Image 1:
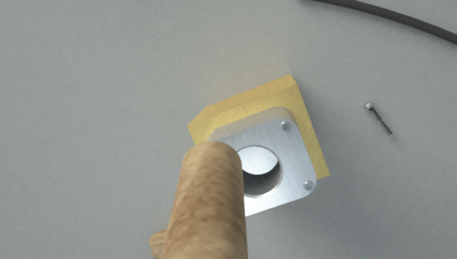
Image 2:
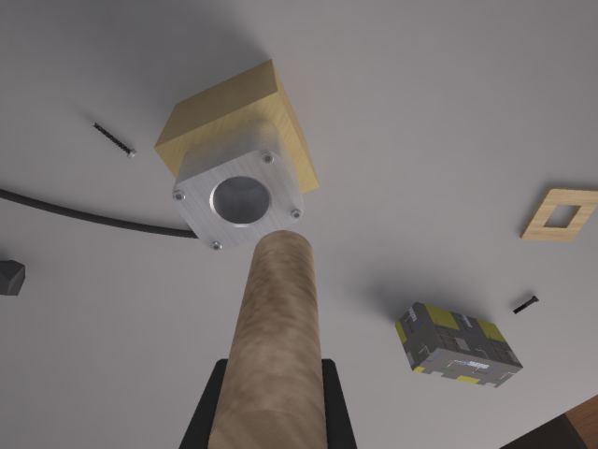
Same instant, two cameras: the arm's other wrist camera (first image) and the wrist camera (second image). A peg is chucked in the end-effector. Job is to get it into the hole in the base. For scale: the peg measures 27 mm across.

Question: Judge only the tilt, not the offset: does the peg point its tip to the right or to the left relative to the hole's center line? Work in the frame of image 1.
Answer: Left

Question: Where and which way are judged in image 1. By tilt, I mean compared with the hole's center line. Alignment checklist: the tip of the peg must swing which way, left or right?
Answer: right

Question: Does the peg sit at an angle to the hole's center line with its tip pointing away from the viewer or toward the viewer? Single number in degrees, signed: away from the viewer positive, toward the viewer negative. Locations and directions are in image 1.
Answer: -10

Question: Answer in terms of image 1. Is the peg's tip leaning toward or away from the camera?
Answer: It's leaning toward the camera.

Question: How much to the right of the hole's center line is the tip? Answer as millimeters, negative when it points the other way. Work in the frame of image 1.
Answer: -21

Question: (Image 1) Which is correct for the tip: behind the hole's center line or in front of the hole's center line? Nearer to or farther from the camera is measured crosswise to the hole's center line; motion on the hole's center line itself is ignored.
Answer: In front

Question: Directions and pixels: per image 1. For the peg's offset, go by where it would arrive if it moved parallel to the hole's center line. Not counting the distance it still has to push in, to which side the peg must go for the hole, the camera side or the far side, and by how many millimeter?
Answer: To the far side, 7 mm.
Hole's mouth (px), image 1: [254, 172]
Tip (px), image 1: [212, 167]
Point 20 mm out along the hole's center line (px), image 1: [253, 186]
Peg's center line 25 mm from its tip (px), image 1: [209, 200]
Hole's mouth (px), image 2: [241, 202]
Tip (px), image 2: [283, 257]
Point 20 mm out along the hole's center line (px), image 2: [240, 227]
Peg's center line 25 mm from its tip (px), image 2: [281, 289]
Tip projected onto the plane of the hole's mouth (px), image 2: [279, 220]
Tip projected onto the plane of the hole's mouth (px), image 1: [220, 149]
